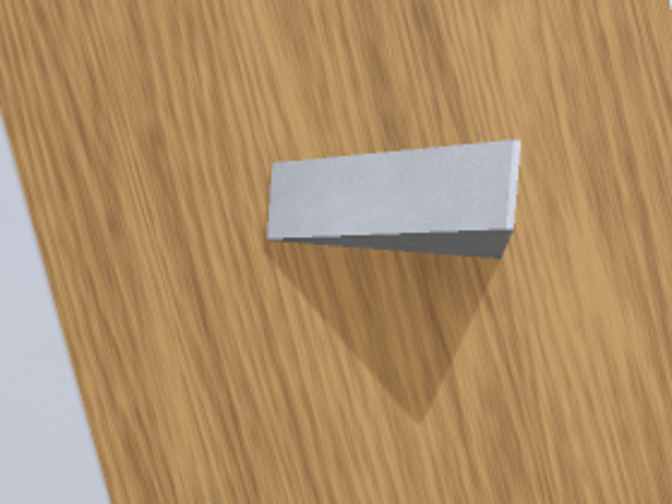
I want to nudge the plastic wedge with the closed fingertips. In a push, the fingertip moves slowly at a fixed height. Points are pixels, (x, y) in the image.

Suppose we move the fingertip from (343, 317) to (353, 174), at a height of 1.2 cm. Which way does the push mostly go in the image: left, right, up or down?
up

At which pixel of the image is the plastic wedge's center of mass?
(421, 203)

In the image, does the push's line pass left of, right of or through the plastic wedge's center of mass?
Left of it

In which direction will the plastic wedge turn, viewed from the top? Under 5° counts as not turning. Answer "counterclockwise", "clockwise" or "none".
clockwise
